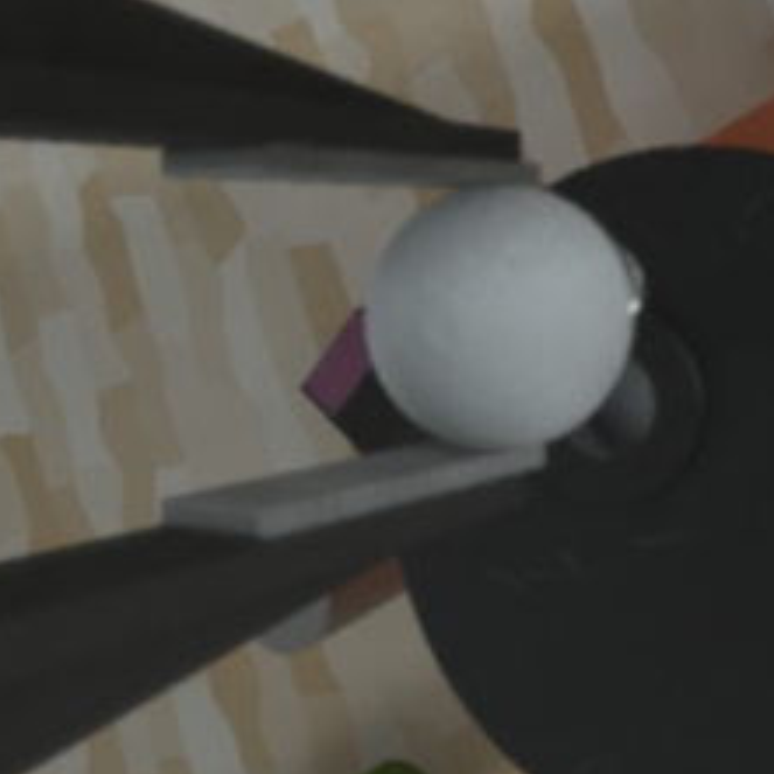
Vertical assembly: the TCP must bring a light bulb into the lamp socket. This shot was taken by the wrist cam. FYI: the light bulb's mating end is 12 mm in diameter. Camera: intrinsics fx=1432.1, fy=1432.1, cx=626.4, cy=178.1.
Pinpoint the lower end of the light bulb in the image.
(595, 289)

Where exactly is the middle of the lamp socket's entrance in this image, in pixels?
(603, 403)

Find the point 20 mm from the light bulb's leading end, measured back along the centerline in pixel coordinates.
(527, 308)

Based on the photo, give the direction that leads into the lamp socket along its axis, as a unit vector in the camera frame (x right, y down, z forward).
[0.40, 0.04, 0.92]

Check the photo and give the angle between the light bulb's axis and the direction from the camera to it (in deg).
20.3

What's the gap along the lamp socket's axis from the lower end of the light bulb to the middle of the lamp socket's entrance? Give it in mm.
11 mm

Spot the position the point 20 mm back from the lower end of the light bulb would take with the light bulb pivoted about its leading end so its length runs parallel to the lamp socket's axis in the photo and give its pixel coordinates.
(511, 296)

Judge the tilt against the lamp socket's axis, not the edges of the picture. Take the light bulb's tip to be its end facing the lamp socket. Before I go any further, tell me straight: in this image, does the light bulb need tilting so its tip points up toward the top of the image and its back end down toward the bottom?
No

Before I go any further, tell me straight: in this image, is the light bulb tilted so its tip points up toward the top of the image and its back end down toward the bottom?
Yes

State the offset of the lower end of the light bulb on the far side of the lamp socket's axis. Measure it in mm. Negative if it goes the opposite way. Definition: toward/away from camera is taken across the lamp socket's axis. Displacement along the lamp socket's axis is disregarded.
-7

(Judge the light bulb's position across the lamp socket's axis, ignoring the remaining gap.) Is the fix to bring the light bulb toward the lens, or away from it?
Away from the lens, 7 mm.

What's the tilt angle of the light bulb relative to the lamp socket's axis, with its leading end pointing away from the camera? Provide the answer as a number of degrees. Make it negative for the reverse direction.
4.5

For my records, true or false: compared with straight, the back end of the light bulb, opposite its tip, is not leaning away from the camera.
True
